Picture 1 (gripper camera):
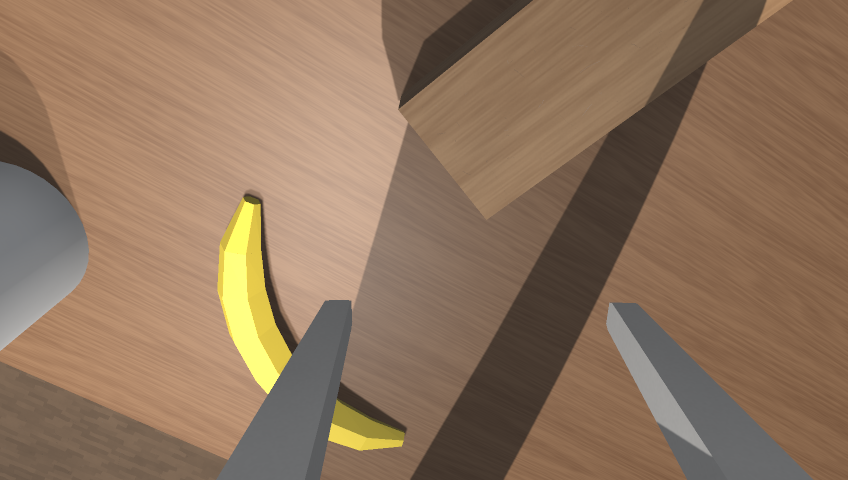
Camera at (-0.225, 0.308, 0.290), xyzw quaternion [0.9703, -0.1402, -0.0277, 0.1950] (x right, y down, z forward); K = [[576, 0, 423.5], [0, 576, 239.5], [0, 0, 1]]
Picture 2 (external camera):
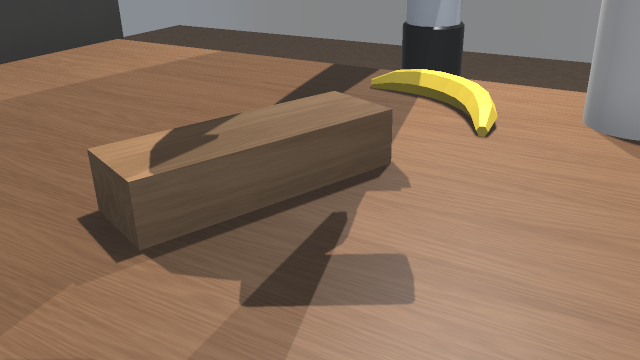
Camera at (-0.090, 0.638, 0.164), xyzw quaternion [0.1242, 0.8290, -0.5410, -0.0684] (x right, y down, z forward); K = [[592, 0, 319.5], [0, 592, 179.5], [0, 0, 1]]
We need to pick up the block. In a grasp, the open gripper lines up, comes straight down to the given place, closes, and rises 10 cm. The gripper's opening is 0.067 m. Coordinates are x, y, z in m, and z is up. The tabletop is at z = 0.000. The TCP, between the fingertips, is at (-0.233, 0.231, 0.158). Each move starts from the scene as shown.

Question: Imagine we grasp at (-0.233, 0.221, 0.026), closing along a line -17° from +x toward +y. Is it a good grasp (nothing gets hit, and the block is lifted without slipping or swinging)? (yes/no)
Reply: no

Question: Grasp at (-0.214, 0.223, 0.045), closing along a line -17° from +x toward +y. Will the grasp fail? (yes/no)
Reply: yes

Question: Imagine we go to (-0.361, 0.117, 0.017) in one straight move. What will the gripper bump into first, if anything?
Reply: Nothing
